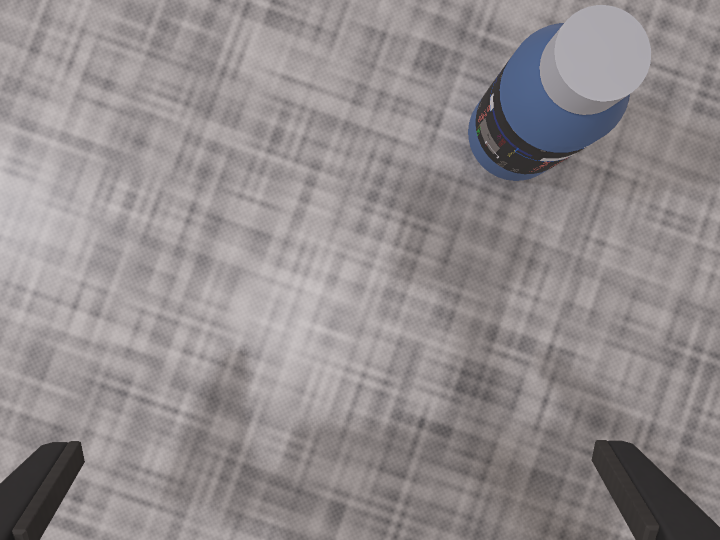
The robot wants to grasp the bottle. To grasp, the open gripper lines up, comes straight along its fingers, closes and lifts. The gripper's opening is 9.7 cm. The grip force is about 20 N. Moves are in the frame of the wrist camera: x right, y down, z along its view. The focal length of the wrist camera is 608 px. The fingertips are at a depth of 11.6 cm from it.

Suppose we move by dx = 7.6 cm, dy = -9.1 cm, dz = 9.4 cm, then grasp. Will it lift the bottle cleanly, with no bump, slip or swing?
Yes.

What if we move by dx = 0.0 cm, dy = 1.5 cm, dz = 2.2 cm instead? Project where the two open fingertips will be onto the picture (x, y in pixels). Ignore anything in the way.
[128, 489] and [555, 487]
